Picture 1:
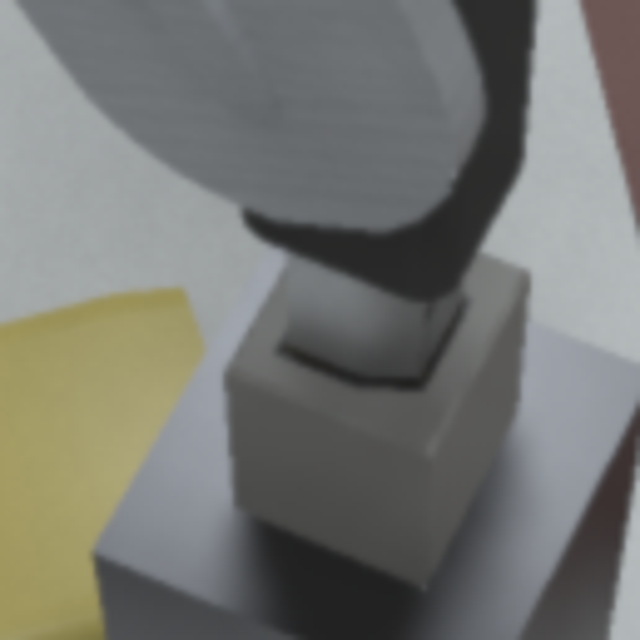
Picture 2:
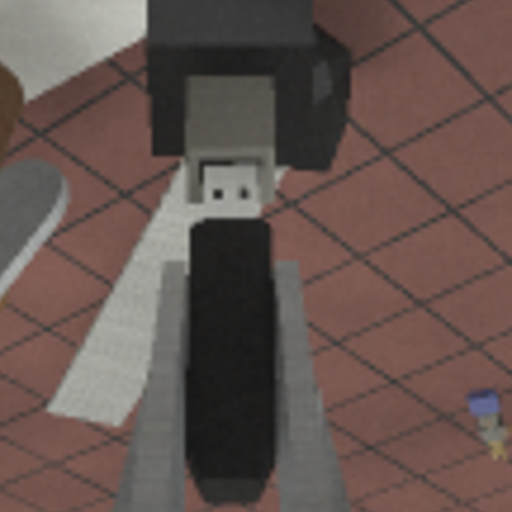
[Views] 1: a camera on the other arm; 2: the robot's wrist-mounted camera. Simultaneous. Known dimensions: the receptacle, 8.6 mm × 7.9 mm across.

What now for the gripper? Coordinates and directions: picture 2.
It's lined up and straight, so guide it straight in.
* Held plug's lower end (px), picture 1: [380, 316]
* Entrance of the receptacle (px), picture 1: [378, 317]
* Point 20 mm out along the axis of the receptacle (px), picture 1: [381, 96]
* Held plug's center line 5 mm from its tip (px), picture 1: [381, 265]
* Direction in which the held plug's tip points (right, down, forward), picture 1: [-0.01, 0.40, 0.92]
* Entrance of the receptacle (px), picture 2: [230, 178]
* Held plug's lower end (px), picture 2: [231, 179]
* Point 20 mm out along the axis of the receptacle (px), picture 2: [231, 286]
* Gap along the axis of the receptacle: 0 mm
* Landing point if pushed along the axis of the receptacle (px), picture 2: [231, 178]
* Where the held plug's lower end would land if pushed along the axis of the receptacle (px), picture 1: [380, 317]
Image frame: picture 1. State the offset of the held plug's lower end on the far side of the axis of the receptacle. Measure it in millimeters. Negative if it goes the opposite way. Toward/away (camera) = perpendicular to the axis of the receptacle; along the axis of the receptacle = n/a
0
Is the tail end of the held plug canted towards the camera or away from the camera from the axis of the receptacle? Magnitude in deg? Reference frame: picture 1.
Towards, 0.4°
